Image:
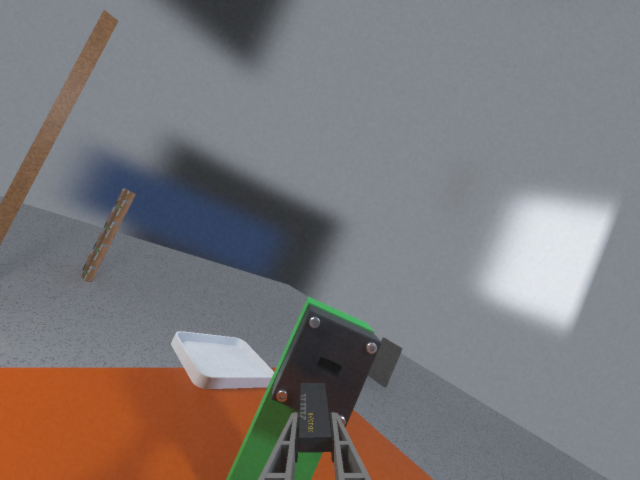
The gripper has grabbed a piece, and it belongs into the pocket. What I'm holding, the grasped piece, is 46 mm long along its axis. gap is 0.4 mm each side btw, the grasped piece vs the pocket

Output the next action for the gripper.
Tilt the piece's rear end 2.5° toward the camera, pivoting on its tip. Twist it 24.4° clockwise, as seen from its rear end. Move the piece 12 mm right and 7 mm toward the camera. Then slide it straight in.
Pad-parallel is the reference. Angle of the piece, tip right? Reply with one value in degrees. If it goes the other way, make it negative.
-1.6
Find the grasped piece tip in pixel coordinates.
(312, 388)
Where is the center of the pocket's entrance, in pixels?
(329, 366)
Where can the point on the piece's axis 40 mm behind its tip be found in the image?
(314, 434)
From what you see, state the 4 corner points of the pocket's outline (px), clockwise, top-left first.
(320, 356), (342, 365), (337, 377), (315, 367)
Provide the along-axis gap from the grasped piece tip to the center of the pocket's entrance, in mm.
11 mm
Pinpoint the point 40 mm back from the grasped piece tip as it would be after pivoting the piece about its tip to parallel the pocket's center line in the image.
(315, 430)
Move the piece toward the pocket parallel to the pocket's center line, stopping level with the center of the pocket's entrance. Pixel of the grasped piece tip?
(312, 380)
